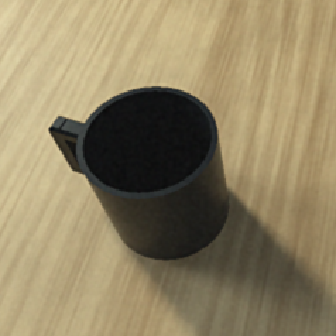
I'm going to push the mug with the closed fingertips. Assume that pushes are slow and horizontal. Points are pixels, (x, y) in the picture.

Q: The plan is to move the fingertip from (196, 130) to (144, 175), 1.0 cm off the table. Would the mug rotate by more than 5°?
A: Yes.
